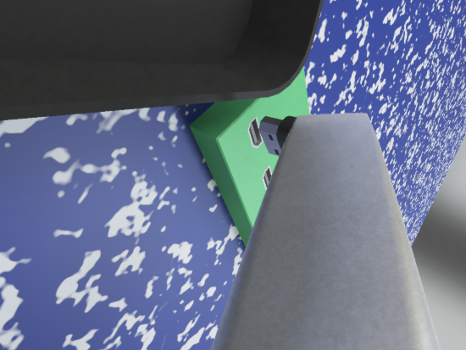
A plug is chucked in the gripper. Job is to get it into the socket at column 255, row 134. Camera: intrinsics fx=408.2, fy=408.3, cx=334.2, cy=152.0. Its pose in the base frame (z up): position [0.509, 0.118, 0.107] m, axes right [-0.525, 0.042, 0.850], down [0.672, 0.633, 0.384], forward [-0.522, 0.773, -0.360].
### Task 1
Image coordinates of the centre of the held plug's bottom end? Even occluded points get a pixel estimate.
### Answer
[267, 137]
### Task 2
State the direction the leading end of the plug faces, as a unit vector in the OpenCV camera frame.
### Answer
[-0.84, -0.22, 0.49]
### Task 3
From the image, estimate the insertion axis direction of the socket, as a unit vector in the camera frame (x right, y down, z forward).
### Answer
[-0.85, -0.38, 0.36]
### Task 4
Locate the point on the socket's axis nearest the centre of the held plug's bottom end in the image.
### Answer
[308, 159]
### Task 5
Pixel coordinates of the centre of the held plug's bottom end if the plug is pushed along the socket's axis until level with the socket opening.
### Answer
[204, 107]
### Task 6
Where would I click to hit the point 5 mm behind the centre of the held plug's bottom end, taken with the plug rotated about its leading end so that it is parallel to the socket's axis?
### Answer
[280, 143]
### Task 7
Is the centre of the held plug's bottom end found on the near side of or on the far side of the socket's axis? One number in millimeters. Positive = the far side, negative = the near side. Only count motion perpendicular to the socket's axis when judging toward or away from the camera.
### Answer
-35
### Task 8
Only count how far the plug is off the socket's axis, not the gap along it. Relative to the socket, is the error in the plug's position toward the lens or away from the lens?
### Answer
Toward the lens
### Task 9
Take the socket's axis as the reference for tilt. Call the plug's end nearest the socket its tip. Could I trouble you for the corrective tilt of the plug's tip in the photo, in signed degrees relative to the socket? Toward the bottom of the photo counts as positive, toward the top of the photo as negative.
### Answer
-8.2°
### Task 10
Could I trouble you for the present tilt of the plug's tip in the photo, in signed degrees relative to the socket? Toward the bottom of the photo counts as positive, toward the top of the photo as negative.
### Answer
+8.2°
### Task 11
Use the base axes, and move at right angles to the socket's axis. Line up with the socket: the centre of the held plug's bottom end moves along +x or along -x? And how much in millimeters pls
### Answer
18 mm -x
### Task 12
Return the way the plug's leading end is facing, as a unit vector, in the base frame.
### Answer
[0.04, 0.21, -0.98]
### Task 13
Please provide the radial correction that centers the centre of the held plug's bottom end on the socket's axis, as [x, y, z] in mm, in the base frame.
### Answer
[-17.8, 30.6, 0.0]
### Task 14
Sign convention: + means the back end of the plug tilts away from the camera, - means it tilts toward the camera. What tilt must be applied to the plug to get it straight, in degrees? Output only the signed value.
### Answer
+8.9
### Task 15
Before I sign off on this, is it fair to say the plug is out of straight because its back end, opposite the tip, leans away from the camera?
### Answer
No
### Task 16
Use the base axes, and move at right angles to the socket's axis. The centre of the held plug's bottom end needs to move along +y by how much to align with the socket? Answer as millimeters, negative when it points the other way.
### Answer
31
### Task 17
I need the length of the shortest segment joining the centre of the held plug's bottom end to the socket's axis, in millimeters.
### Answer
35
